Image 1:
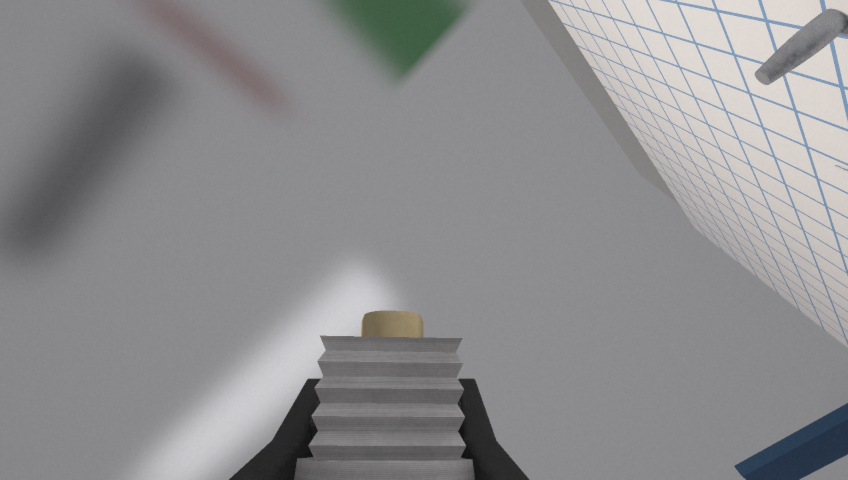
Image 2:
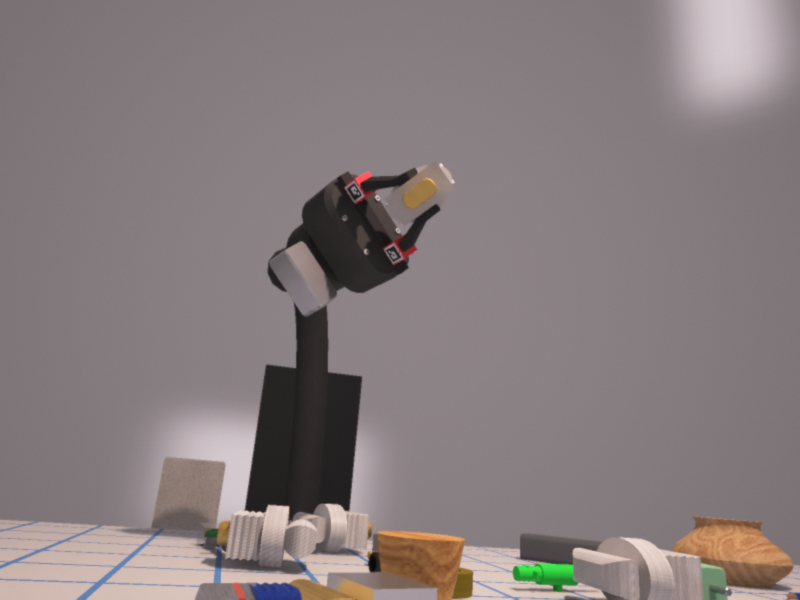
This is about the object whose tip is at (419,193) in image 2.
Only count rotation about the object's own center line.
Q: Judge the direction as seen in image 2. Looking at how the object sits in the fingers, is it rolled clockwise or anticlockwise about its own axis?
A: Anticlockwise
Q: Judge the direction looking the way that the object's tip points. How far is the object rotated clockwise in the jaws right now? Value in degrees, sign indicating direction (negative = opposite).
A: +4
